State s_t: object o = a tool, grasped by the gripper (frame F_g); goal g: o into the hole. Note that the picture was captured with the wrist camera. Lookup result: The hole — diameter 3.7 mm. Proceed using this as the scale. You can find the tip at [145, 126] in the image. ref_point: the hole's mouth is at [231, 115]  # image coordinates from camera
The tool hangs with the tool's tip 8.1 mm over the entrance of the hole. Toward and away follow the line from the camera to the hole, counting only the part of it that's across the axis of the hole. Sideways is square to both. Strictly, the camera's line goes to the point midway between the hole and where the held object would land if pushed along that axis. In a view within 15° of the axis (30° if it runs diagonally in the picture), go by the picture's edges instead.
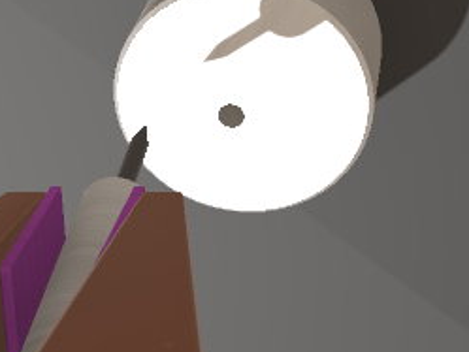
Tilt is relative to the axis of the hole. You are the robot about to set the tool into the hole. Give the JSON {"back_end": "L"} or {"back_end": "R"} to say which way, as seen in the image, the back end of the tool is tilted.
{"back_end": "R"}
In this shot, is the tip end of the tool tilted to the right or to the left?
It's tilted to the left.
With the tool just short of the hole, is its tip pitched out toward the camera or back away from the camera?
Out toward the camera
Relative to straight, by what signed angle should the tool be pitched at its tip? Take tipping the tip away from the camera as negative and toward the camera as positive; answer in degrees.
-6.0°
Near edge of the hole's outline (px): [235, 104]
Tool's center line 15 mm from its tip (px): [117, 203]
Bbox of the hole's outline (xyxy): [217, 103, 244, 127]
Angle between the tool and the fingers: 10.6 deg
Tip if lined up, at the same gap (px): [220, 146]
